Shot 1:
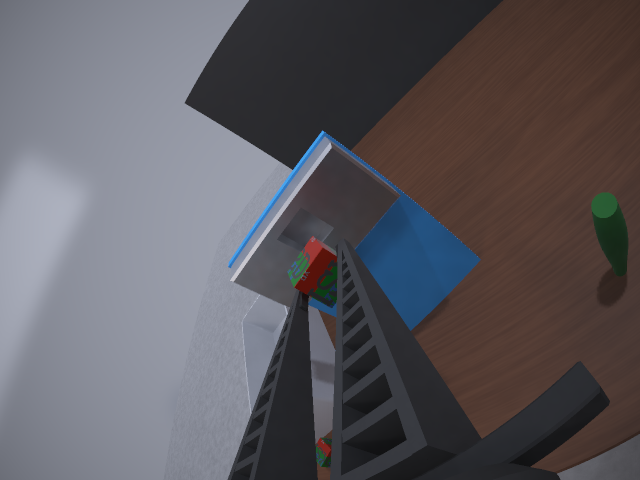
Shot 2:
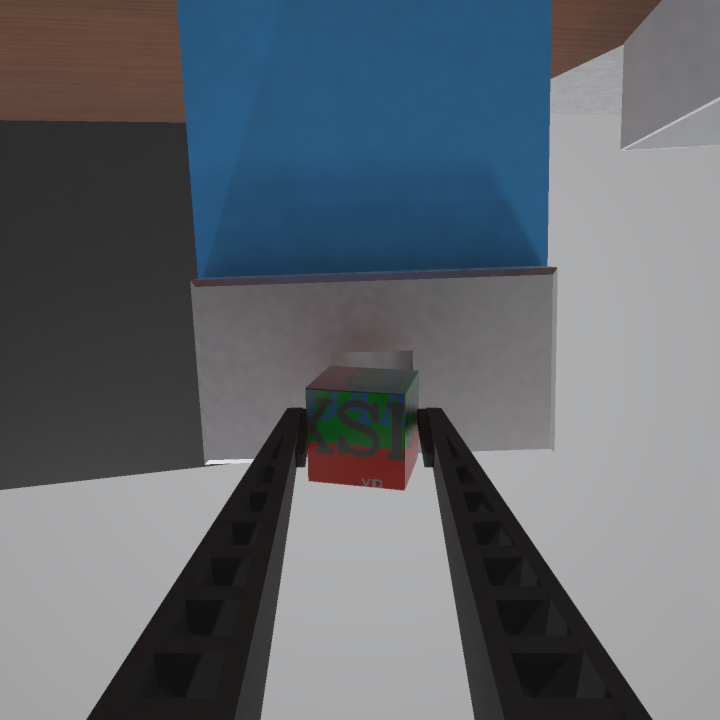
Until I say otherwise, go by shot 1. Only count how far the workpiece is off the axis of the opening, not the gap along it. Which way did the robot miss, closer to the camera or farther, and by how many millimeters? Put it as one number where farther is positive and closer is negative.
+1.8 mm
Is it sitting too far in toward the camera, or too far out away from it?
Too far out away from it
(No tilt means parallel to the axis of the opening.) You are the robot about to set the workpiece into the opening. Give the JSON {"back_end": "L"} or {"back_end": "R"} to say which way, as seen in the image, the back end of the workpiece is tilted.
{"back_end": "R"}
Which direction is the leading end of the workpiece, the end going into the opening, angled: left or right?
left
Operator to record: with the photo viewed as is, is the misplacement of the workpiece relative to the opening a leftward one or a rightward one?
Rightward
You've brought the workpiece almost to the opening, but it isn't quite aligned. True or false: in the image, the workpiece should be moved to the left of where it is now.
True
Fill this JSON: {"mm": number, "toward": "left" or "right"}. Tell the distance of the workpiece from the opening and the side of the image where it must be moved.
{"mm": 1.5, "toward": "left"}
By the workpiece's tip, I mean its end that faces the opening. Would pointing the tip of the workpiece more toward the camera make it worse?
No
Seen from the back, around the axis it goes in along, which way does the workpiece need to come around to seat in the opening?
Counterclockwise
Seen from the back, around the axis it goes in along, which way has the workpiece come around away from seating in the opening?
Clockwise
